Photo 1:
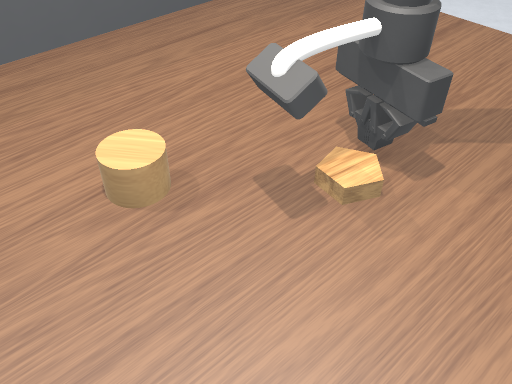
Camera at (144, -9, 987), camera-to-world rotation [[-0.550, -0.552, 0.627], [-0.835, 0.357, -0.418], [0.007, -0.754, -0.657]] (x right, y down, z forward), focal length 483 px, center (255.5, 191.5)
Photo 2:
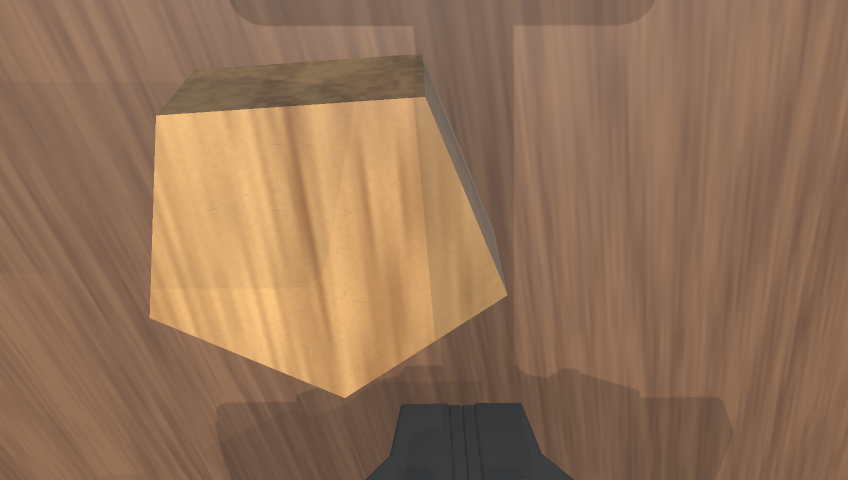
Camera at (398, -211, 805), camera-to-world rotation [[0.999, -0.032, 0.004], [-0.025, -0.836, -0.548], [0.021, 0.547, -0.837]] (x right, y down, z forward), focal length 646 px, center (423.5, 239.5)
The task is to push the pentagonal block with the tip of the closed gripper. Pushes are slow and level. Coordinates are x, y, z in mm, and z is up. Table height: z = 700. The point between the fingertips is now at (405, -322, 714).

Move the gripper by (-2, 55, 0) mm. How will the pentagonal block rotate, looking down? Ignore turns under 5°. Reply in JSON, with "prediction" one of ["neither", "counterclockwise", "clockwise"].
{"prediction": "counterclockwise"}
